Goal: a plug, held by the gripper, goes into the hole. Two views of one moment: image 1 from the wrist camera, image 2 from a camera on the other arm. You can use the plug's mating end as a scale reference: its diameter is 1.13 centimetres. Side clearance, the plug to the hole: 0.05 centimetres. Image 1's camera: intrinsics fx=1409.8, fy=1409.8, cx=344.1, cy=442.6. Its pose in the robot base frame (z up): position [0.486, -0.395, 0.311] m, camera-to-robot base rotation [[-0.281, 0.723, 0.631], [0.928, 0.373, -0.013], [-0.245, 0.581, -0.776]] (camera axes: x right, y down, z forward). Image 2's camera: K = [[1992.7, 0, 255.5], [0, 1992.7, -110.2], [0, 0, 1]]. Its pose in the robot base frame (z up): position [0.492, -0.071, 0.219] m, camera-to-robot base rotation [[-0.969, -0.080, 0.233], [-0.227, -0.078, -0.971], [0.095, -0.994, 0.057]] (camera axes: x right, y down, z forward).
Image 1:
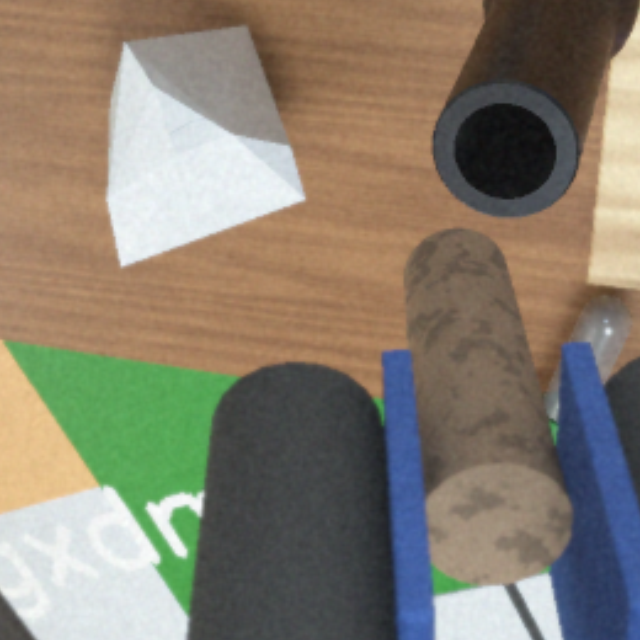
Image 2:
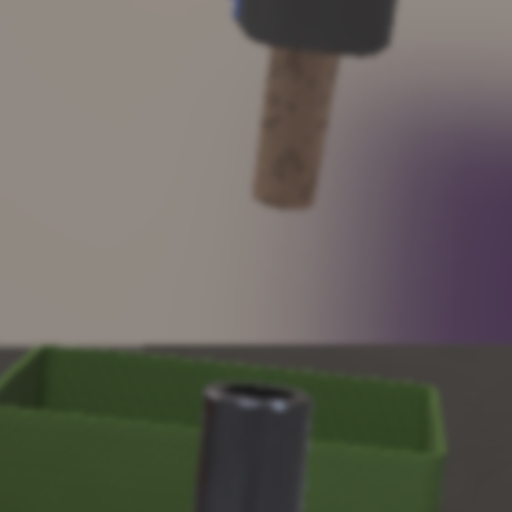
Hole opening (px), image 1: (504, 152)
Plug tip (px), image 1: (455, 274)
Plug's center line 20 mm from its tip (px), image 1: (472, 381)
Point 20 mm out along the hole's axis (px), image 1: (475, 230)
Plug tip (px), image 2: (282, 198)
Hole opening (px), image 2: (258, 392)
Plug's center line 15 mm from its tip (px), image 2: (296, 111)
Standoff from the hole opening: 31 mm
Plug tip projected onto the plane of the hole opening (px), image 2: (264, 392)
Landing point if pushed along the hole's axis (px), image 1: (504, 144)
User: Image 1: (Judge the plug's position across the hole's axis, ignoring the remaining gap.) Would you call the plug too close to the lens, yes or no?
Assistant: Yes
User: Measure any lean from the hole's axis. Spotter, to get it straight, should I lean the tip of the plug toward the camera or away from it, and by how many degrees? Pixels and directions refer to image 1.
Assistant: Toward the camera, 5.8°
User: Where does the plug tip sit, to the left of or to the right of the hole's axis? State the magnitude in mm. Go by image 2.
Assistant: 1 mm right
